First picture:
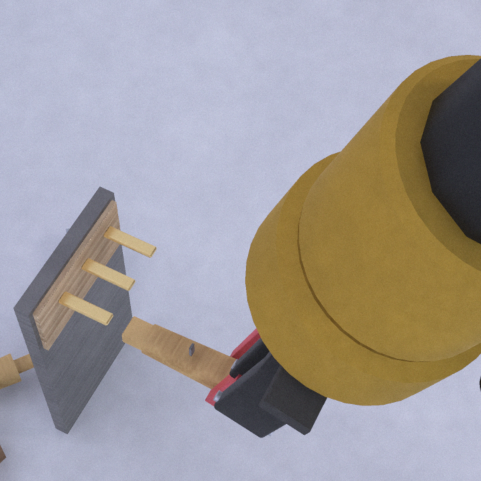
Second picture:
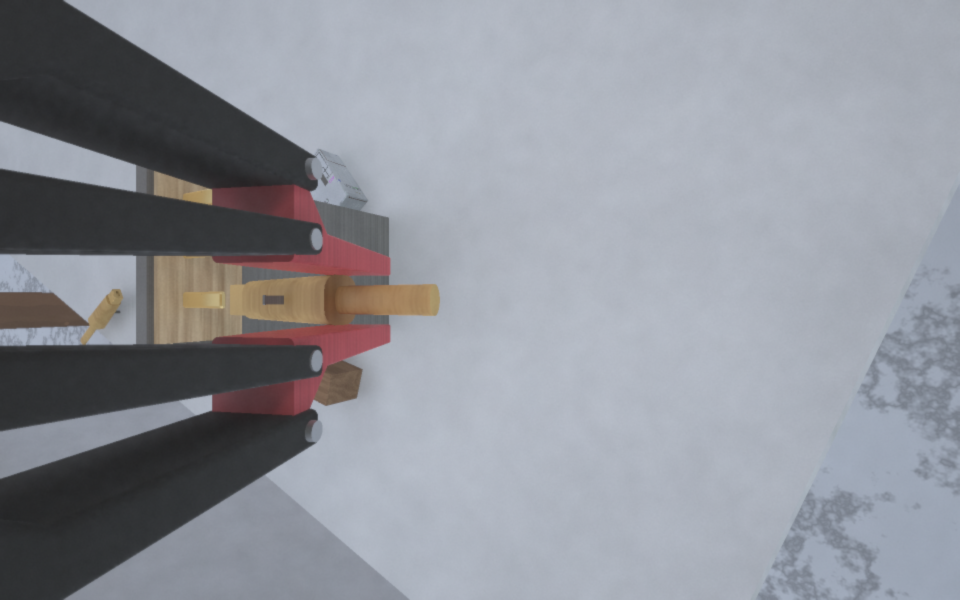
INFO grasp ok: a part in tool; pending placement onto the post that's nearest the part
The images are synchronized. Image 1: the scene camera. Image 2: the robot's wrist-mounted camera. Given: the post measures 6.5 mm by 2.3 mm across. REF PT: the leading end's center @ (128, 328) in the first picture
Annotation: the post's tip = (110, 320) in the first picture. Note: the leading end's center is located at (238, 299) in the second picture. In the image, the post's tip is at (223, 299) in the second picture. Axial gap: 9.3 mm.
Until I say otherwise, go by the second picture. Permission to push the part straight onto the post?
Yes. It's lined up and straight, so slide it straight on.

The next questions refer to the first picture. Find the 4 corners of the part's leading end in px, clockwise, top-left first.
(133, 315), (134, 322), (122, 341), (121, 335)

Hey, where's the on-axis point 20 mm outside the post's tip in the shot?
(148, 338)

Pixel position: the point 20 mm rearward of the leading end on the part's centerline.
(166, 347)

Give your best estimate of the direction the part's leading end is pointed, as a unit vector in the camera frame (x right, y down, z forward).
[-0.89, -0.40, 0.22]

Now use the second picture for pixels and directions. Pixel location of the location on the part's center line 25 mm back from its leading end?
(283, 299)

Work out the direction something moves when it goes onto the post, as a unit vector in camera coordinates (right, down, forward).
[-0.87, 0.00, 0.49]

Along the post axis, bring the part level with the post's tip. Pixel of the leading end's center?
(223, 299)

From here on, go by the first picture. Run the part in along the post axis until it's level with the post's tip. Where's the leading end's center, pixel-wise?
(110, 320)

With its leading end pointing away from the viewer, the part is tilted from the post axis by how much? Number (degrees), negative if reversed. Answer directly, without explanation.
0
